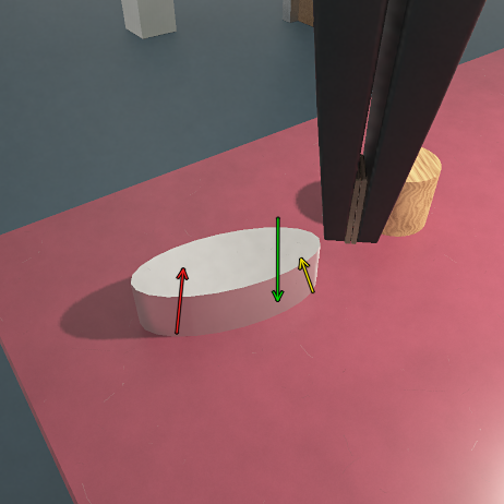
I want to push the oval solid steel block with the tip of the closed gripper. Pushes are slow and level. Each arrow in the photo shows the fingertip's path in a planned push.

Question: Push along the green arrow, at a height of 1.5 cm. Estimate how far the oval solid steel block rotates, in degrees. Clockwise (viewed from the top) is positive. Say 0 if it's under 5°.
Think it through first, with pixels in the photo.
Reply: The push goes from [278, 218] to [277, 300].
In the photo, it goes mostly down.
The center of mass is at [230, 279]. Projected to the push's height, it's at [230, 285].
The push's line passes right of the center of mass.
Pushing down, right of the center of mass, turns it clockwise.
Answer: 39
